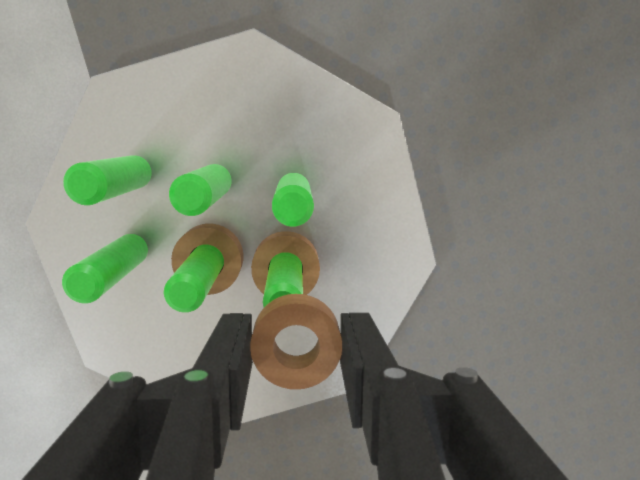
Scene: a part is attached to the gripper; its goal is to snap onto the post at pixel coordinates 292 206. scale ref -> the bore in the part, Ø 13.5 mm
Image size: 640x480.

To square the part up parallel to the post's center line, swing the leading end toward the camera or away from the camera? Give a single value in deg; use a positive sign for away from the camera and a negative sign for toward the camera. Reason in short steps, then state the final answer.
If it were straight, the part would be seen about 22° from end-on
It's seen about 22° from end-on
Its rear end leans 22 - 22 = 0°
=> 0

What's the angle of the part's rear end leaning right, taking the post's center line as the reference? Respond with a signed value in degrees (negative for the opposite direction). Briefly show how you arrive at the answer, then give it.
Leading end at (296, 334)
10 mm back along its center line: (296, 348)
If it were straight, that would be at (296, 348)
The difference has a component of 0.0 px left
At about 3.51 px/mm, that's 0.0 / 3.51 = 0.0 mm
Its rear end leans asin(0.0 / 10) = 0° that way
=> 0

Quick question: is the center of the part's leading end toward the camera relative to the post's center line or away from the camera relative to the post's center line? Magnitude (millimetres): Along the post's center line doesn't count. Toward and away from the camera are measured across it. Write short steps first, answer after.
Leading end at (296, 334), post at (292, 206)
Gap along the axis ≈ 2.5 mm
Pushed straight on, it lands at (296, 331)
Its miss has a component of 124.8 px away from the camera
Scale that way ≈ 3.21 px/mm
Offset = 124.8 / 3.21 = 38.9 mm
=> away, 38.9 mm
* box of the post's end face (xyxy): [278, 192, 307, 221]
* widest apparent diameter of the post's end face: 29 px
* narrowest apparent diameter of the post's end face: 29 px
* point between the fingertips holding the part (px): (296, 338)
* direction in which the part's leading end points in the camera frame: [-0.04, -0.20, 0.98]
